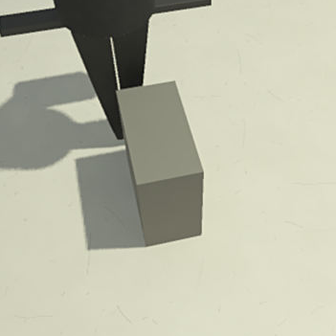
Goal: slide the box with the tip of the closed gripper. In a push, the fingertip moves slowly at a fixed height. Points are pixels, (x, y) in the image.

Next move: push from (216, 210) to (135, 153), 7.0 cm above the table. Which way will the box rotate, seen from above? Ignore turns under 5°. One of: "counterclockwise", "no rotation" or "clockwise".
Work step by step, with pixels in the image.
In the image, it goes mostly left.
The center of mass is at (160, 165). Projected to the push's height, it's at (158, 139).
The push's line passes below the center of mass.
Pushing left, below the center of mass, turns it clockwise.
Answer: clockwise
